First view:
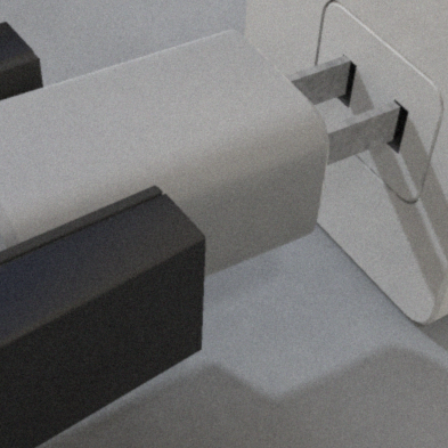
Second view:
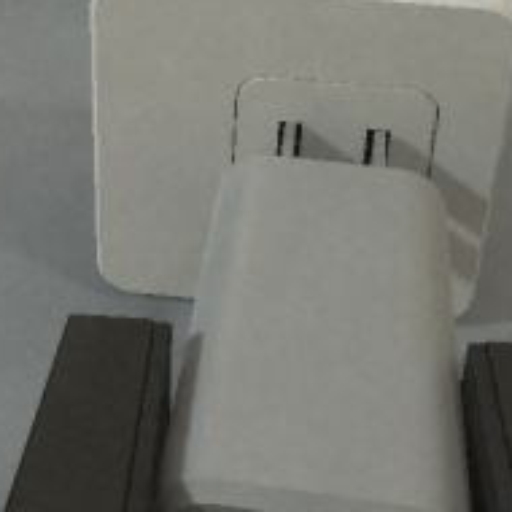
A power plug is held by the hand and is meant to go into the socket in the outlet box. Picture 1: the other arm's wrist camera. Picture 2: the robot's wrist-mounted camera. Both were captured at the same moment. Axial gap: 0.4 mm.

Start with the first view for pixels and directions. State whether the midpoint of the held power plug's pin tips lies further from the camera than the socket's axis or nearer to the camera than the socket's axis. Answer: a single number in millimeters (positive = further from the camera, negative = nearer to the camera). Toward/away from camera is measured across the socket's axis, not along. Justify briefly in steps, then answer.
The first view: tip at (370, 96), socket at (370, 103)
The second view: tip at (333, 142), socket at (332, 148)
Let g be the gap along the axis, d the offset away from the first view's camera, and s the offset downward in the first view
s ≈ -1.0 mm
In the first view it looks -0.3 mm out along the axis: 0.82 g + 0.57 d = -0.3
In the second view it looks 0.2 mm across the axis (right is positive): -0.74 d + 0.68 s = 0.2
Solving: g = 0.5 mm, d = -1.2 mm
Final answer: -1.2
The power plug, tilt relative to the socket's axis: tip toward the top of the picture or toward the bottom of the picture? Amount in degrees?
Down, 1°
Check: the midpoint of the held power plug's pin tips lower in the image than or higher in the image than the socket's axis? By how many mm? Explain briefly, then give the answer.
Tip at (370, 96), socket at (370, 103)
Gap along the axis ≈ 0.4 mm
Pushed straight in, it lands at (372, 96)
Its miss has a component of 6.6 px toward the top of the picture
Scale that way ≈ 6.54 px/mm
Offset = 6.6 / 6.54 = 1.0 mm
Final answer: Higher, 1.0 mm
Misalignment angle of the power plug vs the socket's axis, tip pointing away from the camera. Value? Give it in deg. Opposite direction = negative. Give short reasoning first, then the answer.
Tip at (370, 96)
50 mm back along its center line: (74, 204)
If it were straight, that would be at (81, 211)
The difference has a component of 3.0 px further from the camera
At about 2.09 px/mm, that's 3.0 / 2.09 = 1.4 mm
Its back end leans asin(1.4 / 50) = 2° that way, so its tip points nearer to the camera
Final answer: -2
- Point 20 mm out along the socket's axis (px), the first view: (265, 146)
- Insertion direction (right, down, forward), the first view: [0.83, -0.41, 0.37]
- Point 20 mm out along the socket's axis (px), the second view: (331, 248)
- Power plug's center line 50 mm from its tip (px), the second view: (313, 456)
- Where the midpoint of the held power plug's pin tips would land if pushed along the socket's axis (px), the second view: (333, 140)
